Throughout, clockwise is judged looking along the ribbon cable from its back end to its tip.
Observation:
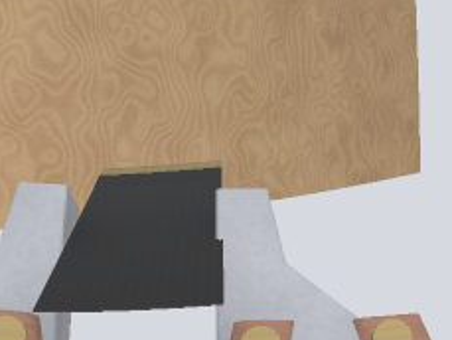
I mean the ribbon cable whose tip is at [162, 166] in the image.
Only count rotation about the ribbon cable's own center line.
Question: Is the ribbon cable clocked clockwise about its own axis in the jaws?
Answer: no

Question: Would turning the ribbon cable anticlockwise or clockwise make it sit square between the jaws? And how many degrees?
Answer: 6° clockwise

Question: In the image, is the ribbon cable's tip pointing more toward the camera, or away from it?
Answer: away
